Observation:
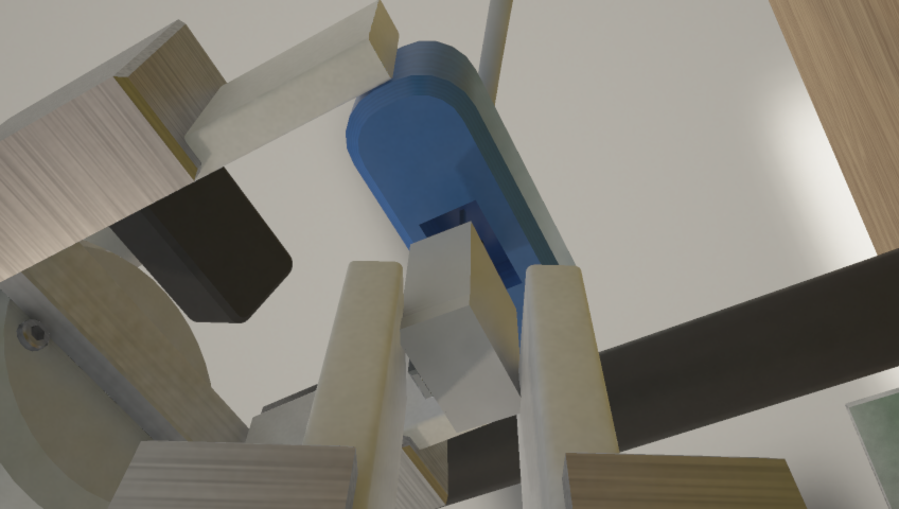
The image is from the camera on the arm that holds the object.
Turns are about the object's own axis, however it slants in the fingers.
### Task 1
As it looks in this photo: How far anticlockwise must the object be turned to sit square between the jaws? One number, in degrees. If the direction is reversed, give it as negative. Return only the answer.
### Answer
-25
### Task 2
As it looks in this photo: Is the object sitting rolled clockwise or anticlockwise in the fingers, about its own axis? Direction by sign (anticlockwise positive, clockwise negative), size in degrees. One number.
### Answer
+25
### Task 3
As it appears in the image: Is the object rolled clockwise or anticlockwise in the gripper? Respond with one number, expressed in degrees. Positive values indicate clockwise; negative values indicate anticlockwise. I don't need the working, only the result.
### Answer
-25
